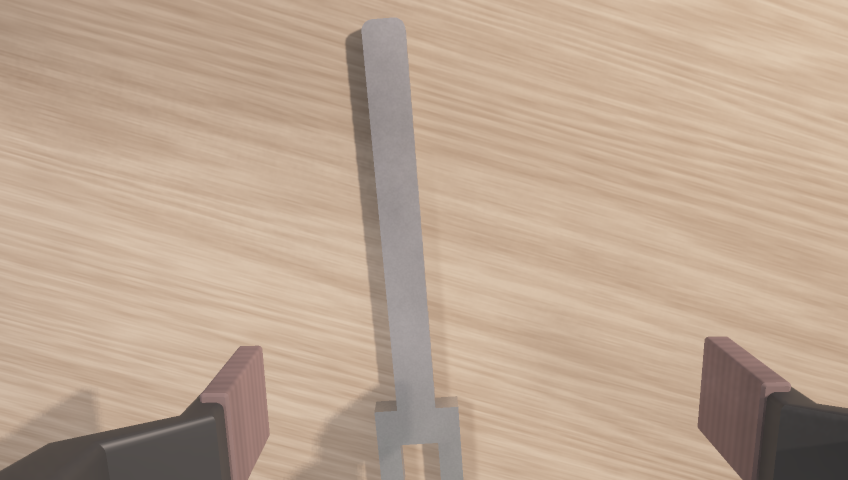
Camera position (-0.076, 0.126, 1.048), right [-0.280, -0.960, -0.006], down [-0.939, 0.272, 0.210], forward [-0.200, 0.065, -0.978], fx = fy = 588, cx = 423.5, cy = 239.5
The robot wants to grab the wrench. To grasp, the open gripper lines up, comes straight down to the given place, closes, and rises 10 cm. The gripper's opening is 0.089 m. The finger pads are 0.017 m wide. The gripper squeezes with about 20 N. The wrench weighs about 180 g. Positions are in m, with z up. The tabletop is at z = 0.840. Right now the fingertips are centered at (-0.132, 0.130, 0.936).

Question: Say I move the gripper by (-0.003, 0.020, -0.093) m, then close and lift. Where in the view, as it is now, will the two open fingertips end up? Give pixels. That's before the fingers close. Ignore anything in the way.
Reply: (287, 295) and (531, 290)

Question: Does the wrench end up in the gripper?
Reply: Yes.
